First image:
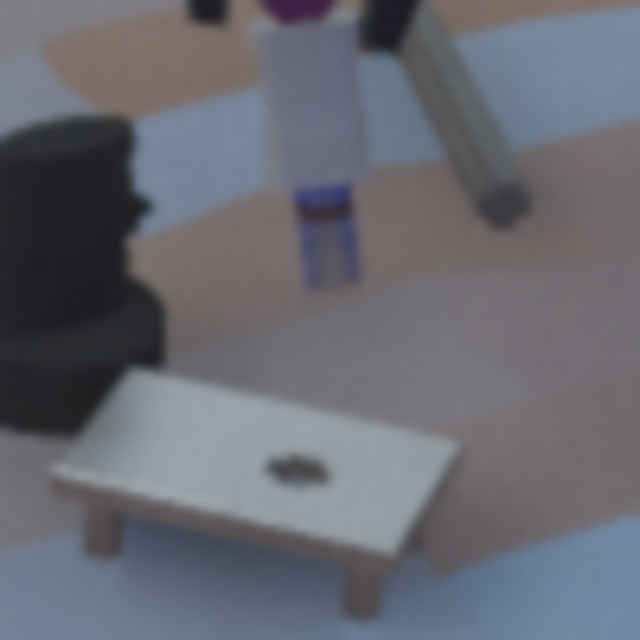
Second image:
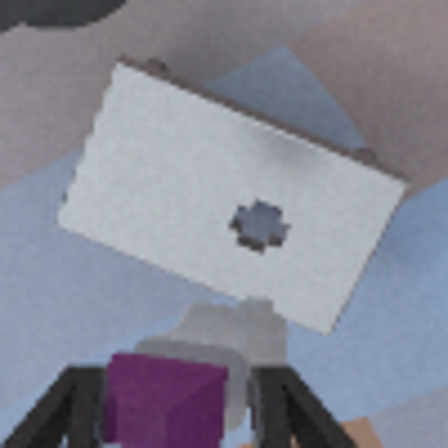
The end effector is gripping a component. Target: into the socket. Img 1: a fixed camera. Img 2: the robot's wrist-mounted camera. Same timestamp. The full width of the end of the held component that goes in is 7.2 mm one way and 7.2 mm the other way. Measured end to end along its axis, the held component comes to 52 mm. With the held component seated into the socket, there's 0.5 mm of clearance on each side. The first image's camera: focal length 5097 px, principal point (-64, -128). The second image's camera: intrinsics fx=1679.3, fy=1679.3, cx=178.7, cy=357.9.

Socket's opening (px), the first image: (299, 470)
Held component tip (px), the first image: (333, 285)
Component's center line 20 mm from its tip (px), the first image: (315, 128)
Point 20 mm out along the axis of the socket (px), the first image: (308, 333)
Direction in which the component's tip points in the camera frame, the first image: [0.13, 0.99, 0.12]
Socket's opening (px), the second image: (259, 227)
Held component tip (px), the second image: (259, 323)
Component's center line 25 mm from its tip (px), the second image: (209, 366)
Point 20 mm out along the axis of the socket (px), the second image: (245, 294)
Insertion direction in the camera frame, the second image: [0.14, -0.53, 0.84]
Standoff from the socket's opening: 27.2 mm
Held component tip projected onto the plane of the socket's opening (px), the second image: (277, 230)
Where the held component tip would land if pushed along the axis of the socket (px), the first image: (320, 472)
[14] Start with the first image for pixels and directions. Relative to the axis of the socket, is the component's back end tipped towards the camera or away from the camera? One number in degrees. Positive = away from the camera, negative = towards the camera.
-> 17
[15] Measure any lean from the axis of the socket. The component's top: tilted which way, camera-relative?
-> Away from the camera.
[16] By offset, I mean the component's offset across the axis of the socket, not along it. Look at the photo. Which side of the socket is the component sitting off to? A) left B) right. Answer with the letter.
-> B
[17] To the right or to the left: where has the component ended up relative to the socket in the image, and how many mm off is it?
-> To the right, 2.8 mm
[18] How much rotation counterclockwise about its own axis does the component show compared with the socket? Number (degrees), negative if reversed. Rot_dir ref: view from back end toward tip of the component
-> 21
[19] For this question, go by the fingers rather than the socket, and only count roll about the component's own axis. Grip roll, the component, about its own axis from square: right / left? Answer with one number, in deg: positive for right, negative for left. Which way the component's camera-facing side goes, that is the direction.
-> -4
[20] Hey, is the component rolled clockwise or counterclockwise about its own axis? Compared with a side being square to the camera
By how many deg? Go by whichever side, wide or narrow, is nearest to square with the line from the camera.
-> Unclear from this view: somewhere between 27 degrees clockwise and 25 degrees counterclockwise. A closer look or another angle would help.
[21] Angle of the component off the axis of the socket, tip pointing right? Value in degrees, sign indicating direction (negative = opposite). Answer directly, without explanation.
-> 11
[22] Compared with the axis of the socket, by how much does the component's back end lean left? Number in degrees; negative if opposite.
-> 11
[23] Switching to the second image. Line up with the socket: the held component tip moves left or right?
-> Left
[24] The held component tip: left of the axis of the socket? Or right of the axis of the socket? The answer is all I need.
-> Right
